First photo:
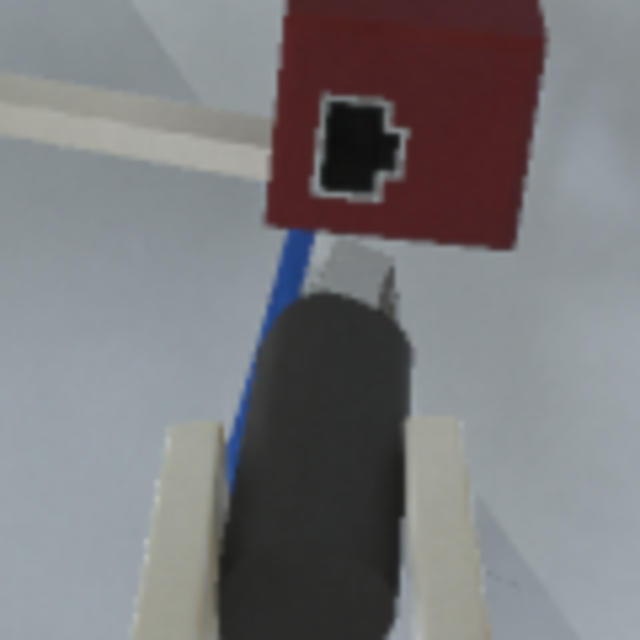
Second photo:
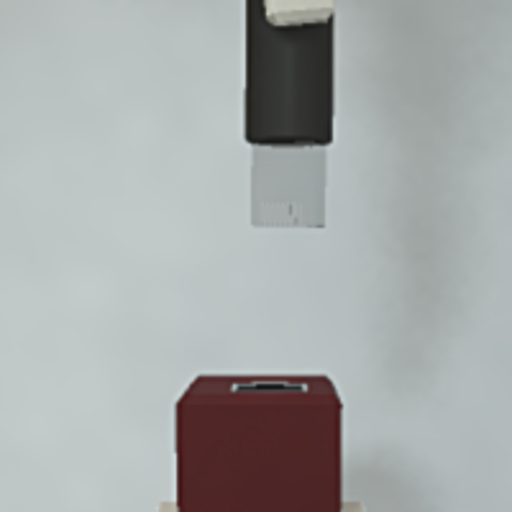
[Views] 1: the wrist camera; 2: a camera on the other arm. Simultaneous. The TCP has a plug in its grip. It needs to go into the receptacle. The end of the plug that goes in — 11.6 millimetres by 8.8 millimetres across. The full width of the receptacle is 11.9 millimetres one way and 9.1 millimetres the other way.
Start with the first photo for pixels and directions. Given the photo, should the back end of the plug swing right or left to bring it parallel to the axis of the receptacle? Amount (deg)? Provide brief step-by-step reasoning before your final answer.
Tip at (343, 286)
50 mm back along its center line: (309, 564)
If it were straight, that would be at (333, 563)
The difference has a component of 23.4 px left
At about 11.65 px/mm, that's 23.4 / 11.65 = 2.0 mm
Its back end leans asin(2.0 / 50) = 2° that way, so its tip points right
Final answer: Right, 2°
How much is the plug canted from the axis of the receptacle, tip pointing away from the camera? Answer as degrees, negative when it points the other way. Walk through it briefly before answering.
If it were straight, the plug would be seen about 28° from end-on
It's seen about 29° from end-on
Its back end leans 29 - 28 = 1° away from the camera, so its tip points towards the camera
Final answer: -1
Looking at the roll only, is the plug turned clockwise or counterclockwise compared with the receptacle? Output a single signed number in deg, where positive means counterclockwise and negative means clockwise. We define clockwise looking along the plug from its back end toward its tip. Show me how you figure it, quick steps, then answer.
Across its tip, its midline runs from (307, 269) to (379, 304)
Matched to the receptacle, that would run from (302, 282) to (383, 291)
So it's rolled about 22° clockwise
Final answer: -22
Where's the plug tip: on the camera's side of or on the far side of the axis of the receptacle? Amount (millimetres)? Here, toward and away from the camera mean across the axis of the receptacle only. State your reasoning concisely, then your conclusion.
The first photo: tip at (343, 286), receptacle at (351, 148)
The second photo: tip at (288, 226), receptacle at (269, 387)
Let g be the gap along the axis, d the offset away from the first photo's camera, and s the offset to the right in the first photo
s ≈ -0.4 mm
In the first photo it looks 15.0 mm out along the axis: 0.41 g + 0.91 d = 15.0
In the second photo it looks 28.7 mm out along the axis: 0.99 g + 0.01 d + 0.13 s = 28.7
Solving: g = 29.0 mm, d = 3.4 mm
Final answer: Far side, 3.4 mm
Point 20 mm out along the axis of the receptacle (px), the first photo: (349, 222)
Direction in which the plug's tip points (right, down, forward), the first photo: [0.04, -0.47, 0.88]
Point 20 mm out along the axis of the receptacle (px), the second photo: (269, 276)
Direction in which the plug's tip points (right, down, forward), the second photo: [-0.01, 0.98, 0.19]
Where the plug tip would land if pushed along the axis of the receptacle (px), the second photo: (288, 388)
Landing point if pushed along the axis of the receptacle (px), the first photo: (347, 173)
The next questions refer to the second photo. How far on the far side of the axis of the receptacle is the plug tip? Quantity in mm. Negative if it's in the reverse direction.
-0.2
